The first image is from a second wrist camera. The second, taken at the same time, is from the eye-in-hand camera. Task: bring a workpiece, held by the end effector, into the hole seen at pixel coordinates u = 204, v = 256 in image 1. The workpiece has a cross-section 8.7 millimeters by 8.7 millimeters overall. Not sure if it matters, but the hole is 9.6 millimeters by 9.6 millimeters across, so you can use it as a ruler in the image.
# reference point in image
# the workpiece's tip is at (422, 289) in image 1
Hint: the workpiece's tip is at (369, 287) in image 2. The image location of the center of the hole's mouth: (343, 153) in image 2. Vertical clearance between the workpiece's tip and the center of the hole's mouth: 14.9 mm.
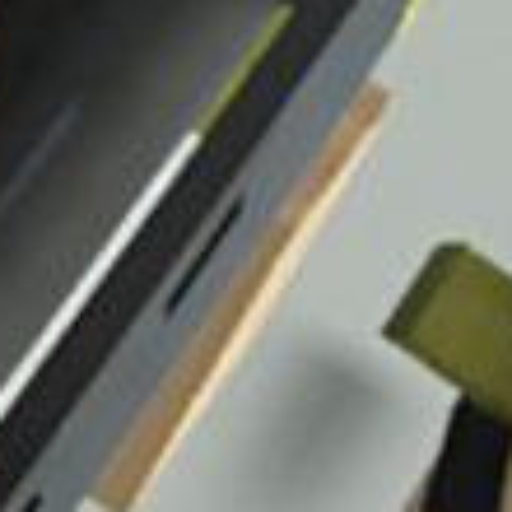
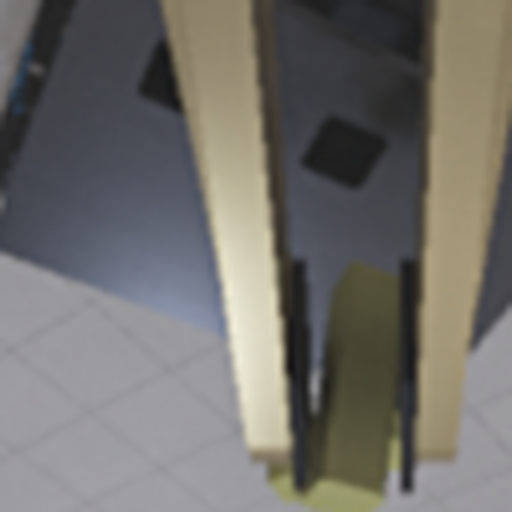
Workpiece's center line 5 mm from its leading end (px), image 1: (472, 325)
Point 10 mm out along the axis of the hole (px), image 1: (322, 330)
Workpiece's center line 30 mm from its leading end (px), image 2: (344, 483)
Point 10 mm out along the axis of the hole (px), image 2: (343, 201)
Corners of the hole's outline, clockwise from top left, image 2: (328, 111), (392, 141), (358, 193), (296, 165)
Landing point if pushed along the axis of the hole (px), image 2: (369, 215)
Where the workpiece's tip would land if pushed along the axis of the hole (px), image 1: (262, 187)
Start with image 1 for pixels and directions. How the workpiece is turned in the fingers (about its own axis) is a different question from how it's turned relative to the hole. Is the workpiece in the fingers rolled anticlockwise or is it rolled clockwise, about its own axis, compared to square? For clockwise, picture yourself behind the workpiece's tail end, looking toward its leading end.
Clockwise
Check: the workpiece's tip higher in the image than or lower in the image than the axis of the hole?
Higher
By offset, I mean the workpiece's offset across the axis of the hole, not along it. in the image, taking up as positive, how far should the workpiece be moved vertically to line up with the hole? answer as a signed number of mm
-6.4 mm
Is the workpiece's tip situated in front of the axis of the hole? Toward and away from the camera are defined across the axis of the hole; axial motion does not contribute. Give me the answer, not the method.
No
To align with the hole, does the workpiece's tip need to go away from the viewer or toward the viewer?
Toward
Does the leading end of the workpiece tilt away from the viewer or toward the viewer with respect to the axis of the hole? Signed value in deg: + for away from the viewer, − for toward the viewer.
-13
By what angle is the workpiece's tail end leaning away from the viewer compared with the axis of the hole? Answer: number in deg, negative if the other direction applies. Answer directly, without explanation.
13
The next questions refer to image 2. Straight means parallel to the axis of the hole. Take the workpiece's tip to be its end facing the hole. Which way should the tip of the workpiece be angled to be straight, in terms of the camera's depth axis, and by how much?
Away from the camera, 11°
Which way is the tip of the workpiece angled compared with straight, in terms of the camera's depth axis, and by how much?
Toward the camera, 11°
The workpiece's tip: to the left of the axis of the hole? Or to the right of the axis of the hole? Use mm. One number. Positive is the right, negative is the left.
3.4
